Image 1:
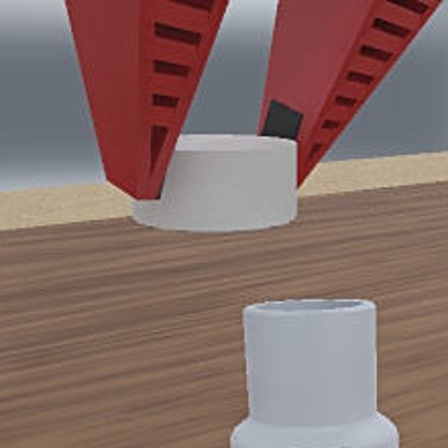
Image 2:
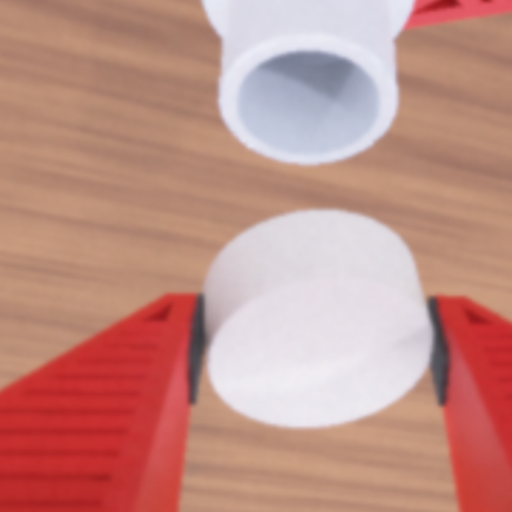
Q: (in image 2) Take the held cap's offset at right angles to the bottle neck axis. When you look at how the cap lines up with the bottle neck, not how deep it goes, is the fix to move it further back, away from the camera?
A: No
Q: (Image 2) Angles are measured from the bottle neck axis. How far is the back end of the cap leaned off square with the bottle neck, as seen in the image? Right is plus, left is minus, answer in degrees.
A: 7°
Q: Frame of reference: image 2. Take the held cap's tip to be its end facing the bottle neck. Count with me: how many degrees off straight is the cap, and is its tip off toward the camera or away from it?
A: 8 degrees, away from the camera.
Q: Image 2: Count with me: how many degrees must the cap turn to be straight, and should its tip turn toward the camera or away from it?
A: 8 degrees, toward the camera.
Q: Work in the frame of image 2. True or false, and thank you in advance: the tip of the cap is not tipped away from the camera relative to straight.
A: False
